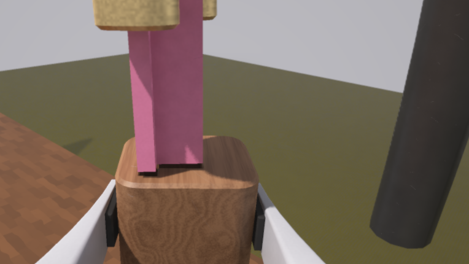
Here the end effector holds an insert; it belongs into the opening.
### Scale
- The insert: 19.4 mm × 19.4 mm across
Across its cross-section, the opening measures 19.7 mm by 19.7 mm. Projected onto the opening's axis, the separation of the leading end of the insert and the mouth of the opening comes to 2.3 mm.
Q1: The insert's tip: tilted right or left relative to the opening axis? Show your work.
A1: Tip at (171,158)
30 mm back along its center line: (168,62)
If it were straight, that would be at (172,63)
The difference has a component of 3.9 px left
At about 3.49 px/mm, that's 3.9 / 3.49 = 1.1 mm
Its rear end leans asin(1.1 / 30) = 2° that way, so its tip points right
Answer: Right
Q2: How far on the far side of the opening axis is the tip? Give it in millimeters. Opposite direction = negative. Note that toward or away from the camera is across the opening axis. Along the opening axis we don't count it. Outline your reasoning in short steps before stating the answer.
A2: Tip at (171,158), opening at (171,161)
Gap along the axis ≈ 2.3 mm
Pushed straight in, it lands at (171,164)
Its miss has a component of 3.3 px toward the camera
Scale that way ≈ 1.36 px/mm
Offset = 3.3 / 1.36 = 2.4 mm
Answer: -2.4
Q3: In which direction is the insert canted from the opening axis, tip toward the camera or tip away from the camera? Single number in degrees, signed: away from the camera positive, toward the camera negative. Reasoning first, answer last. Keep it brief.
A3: Tip at (171,158)
30 mm back along its center line: (168,62)
If it were straight, that would be at (172,63)
The difference has a component of 0.8 px away from the camera
At about 0.71 px/mm, that's 0.8 / 0.71 = 1.1 mm
Its rear end leans asin(1.1 / 30) = 2° that way, so its tip points toward the camera
Answer: -2
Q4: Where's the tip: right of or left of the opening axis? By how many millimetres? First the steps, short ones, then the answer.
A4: Tip at (171,158), opening at (171,161)
Gap along the axis ≈ 2.3 mm
Pushed straight in, it lands at (171,164)
Its miss has a component of 0.1 px left
Scale that way ≈ 3.09 px/mm
Offset = 0.1 / 3.09 = 0.0 mm
Answer: 0.0 mm
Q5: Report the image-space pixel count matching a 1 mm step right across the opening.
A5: 3.1
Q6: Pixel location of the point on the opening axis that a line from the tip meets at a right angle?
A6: (171,154)
